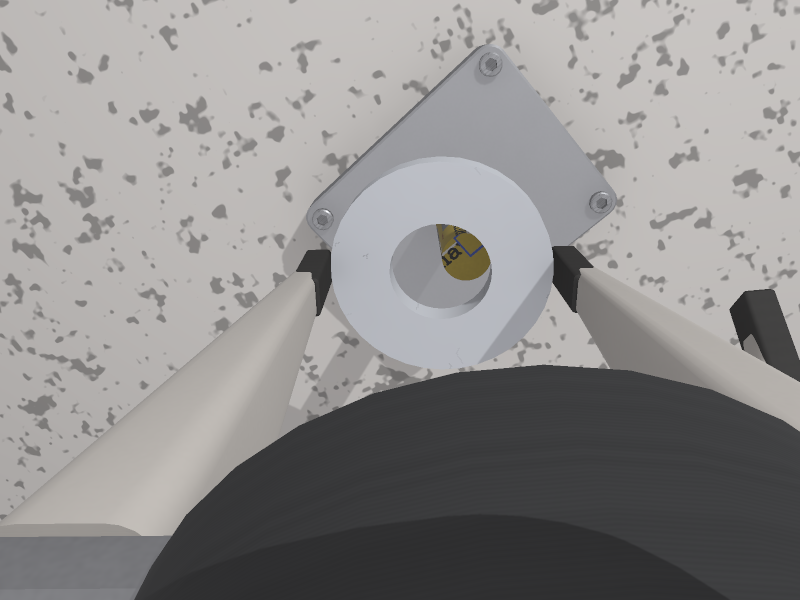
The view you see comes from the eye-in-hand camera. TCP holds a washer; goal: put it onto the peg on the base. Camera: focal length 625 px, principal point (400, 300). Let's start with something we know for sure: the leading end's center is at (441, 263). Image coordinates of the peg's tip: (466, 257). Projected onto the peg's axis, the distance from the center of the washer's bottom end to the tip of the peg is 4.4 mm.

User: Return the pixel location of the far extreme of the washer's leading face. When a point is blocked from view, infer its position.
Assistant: (463, 355)

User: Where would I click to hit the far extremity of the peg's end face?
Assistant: (471, 279)

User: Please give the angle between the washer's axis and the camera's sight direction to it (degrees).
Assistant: 21

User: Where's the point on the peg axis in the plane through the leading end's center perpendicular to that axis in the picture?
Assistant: (468, 262)

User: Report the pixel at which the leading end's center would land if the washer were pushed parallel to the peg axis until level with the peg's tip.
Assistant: (440, 258)

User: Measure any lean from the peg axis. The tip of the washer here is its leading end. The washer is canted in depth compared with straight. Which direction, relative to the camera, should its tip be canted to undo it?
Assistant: Away from the camera

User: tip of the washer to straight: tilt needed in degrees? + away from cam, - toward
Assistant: +2°

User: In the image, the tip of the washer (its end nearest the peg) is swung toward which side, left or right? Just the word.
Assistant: right

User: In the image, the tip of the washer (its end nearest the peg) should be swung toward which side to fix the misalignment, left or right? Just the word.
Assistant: left

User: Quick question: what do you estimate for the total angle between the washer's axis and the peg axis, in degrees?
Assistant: 5
